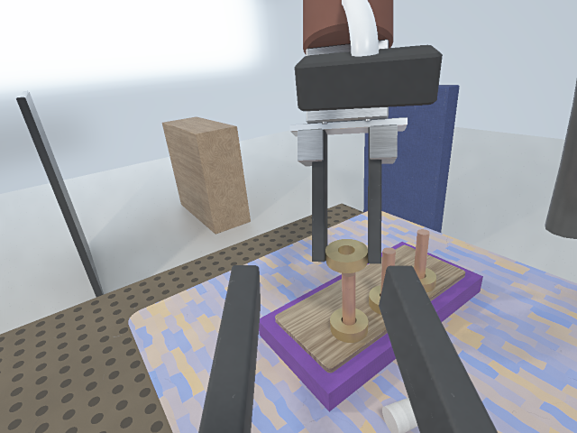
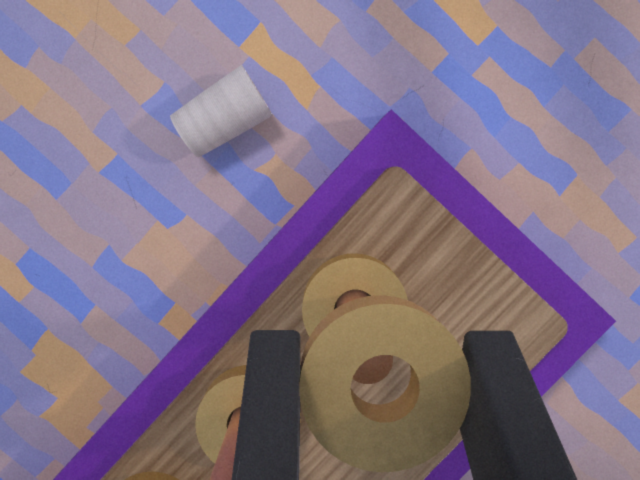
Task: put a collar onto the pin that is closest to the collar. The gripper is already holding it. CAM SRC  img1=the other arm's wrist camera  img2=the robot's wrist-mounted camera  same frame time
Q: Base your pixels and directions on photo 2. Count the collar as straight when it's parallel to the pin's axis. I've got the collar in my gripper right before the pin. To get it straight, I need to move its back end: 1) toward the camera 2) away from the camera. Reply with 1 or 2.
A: 2
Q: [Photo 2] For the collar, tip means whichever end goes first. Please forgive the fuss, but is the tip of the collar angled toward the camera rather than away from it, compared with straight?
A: No
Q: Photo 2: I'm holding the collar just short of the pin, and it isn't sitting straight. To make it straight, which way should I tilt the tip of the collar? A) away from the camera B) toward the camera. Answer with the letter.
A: B
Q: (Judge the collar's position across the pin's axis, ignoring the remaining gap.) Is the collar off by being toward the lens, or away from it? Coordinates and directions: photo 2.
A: Toward the lens, 1 mm.
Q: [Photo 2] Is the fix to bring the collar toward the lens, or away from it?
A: Away from the lens, 1 mm.
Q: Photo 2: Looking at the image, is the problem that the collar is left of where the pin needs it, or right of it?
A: It's right of it.
